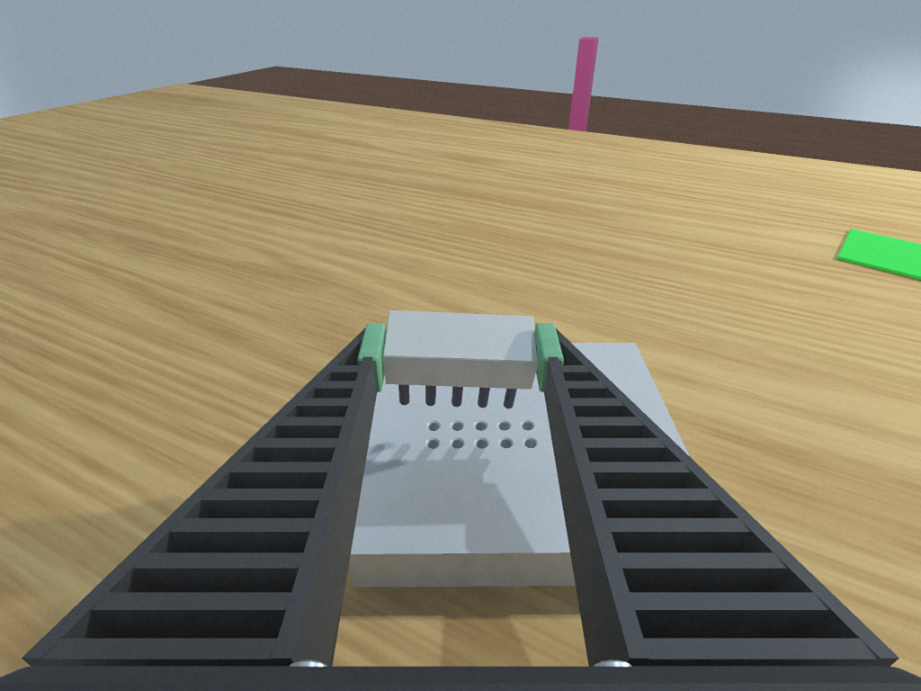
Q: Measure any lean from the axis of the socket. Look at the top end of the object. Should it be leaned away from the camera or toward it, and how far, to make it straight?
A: Away from the camera, 13 degrees
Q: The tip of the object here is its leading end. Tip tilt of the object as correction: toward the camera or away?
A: As correction, the tip should be tilted 13° toward the camera.
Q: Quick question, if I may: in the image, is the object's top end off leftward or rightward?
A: It is off 3° rightward.
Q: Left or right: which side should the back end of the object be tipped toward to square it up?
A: Left
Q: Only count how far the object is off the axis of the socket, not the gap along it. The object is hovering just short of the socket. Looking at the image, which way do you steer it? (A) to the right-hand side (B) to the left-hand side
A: A
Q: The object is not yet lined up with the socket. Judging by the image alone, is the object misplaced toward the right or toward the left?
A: Toward the left
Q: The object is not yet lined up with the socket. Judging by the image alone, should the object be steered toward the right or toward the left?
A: Toward the right
